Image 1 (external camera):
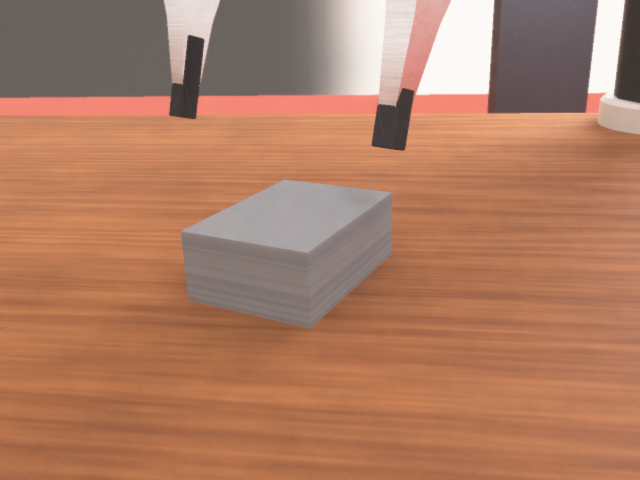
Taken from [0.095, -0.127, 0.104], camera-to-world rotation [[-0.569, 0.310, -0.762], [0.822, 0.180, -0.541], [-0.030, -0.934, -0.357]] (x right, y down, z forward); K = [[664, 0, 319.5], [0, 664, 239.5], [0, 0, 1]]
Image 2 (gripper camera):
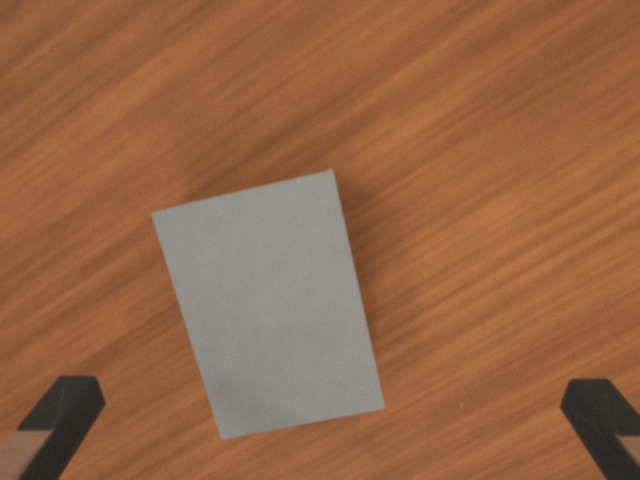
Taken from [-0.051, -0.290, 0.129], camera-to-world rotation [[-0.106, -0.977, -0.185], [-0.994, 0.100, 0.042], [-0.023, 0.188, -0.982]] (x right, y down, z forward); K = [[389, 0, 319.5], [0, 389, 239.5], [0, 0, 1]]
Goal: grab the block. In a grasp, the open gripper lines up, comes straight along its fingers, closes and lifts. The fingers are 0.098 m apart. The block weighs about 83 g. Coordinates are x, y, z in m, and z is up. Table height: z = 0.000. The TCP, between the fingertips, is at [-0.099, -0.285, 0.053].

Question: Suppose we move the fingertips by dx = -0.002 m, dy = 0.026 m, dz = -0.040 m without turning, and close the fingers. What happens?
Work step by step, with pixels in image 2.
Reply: Open fingertips: [96, 332] and [403, 333]
Their height above the table: 0.013 m
Way in: clear.
The fingers overlap it by 0.014 m from their tips.
Width at the pads: 0.050 m
Once gripped, the pads press on it about 5° from head-on.
Weight: about 83 g
Center of mass: [279, 298]
The pads can hold that.
Answer: It's held firmly, and lifts cleanly.

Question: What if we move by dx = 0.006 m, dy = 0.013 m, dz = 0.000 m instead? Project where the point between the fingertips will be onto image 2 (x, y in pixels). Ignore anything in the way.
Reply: [263, 372]

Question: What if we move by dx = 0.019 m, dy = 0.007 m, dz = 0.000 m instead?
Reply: [287, 309]
